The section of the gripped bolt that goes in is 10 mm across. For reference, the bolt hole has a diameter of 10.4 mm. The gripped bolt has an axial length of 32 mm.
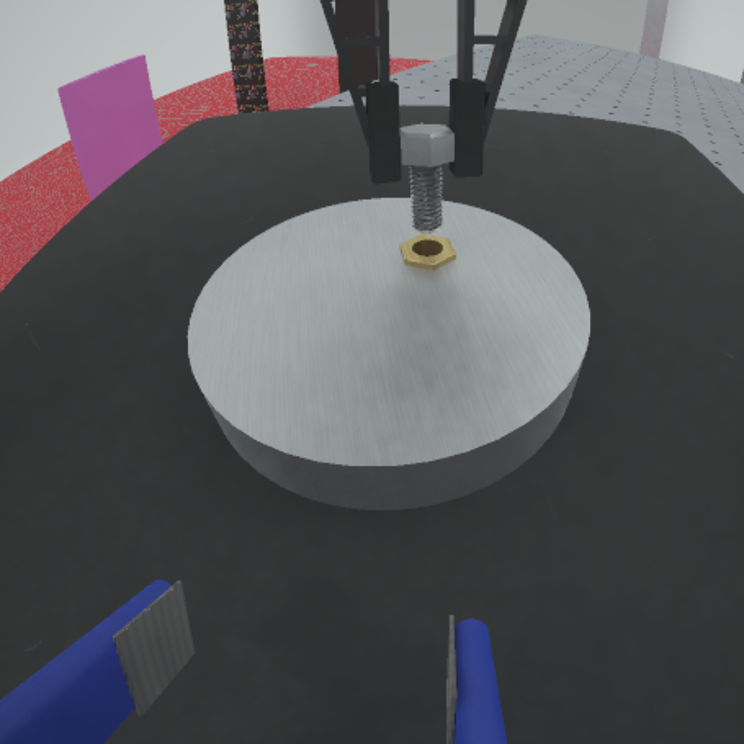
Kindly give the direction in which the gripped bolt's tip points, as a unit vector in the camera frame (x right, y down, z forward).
[0.00, 0.79, 0.61]
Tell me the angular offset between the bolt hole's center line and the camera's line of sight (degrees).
58°
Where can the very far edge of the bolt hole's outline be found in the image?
[427, 239]
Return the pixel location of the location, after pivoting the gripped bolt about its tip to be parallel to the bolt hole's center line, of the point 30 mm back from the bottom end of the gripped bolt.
[427, 138]
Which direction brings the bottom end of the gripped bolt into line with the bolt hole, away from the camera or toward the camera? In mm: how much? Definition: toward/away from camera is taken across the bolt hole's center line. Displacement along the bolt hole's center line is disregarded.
0.0 mm
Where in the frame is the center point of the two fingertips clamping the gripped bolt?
[426, 175]
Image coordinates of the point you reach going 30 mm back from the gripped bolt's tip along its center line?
[425, 135]
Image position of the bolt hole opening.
[427, 247]
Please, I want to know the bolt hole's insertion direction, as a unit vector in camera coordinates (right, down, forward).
[-0.03, 0.72, 0.69]
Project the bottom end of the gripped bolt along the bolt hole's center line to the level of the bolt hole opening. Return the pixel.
[427, 247]
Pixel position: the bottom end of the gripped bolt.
[427, 227]
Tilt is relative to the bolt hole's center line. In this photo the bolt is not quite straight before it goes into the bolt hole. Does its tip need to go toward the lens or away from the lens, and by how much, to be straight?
Away from the lens, 6°
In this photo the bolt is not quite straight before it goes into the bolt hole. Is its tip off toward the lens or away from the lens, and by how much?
Toward the lens, 6°
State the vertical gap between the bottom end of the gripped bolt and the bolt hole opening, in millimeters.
7.9 mm
